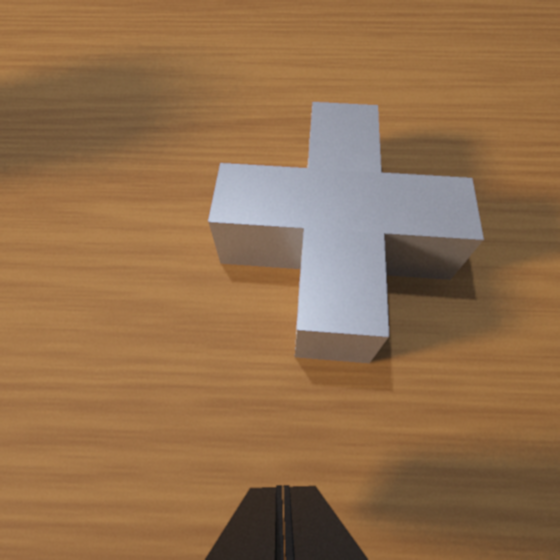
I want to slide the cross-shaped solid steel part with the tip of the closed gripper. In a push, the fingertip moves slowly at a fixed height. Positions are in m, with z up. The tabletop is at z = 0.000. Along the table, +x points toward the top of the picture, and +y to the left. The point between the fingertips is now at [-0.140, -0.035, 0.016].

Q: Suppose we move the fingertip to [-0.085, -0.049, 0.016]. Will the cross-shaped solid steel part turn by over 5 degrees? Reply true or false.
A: false
